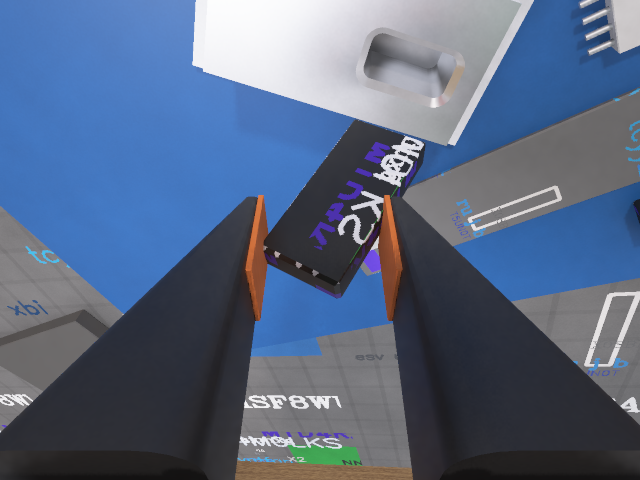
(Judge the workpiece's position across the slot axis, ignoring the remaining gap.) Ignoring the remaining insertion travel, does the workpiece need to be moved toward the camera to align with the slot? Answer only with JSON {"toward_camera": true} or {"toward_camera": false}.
{"toward_camera": true}
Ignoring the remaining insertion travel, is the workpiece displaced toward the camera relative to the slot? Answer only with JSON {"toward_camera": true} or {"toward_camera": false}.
{"toward_camera": false}
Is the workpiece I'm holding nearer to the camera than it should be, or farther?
It's farther than it should be.
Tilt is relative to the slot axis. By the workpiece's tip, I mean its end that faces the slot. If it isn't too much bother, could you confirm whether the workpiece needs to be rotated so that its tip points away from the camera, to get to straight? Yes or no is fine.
Yes
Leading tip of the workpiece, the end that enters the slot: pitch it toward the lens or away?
Away
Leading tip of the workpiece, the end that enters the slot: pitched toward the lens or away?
Toward the lens
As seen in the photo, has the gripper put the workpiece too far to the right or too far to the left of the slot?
It has put it too far to the left.
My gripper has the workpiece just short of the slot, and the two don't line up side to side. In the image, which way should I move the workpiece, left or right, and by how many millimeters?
Right, 5.7 mm
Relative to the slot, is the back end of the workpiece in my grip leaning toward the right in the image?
No
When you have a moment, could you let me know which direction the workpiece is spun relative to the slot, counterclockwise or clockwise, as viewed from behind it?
Counterclockwise
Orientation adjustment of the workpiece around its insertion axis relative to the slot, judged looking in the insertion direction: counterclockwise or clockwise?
clockwise
